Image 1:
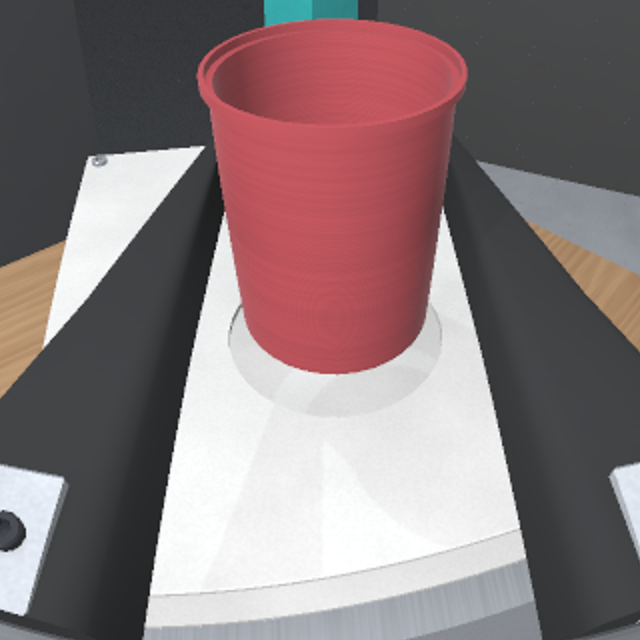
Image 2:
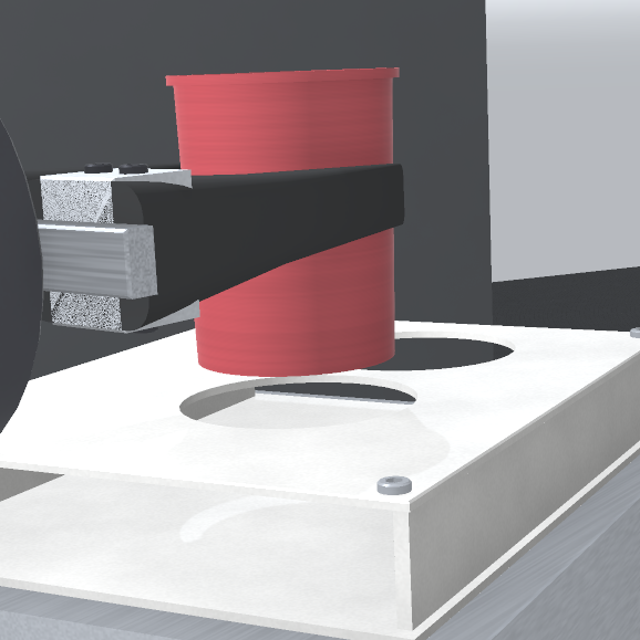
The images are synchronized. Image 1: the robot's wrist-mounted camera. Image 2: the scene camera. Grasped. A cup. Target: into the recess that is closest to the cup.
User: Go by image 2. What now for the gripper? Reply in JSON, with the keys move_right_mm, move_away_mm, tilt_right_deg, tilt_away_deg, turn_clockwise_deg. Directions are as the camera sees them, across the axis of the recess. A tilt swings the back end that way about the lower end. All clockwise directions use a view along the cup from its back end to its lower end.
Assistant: {"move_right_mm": 0.0, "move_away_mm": 0.0, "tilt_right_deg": 0, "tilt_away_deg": 0, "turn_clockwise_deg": 0}
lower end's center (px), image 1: (335, 303)
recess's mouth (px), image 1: (335, 330)
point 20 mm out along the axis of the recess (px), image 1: (334, 273)
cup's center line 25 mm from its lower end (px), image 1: (334, 222)
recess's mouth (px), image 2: (299, 399)
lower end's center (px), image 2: (297, 356)
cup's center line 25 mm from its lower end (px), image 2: (291, 244)
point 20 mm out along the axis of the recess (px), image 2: (294, 312)
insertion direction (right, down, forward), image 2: [0.04, 0.98, 0.20]
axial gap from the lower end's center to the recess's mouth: 10 mm
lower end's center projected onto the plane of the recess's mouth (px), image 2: (299, 399)
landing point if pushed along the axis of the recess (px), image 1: (335, 330)
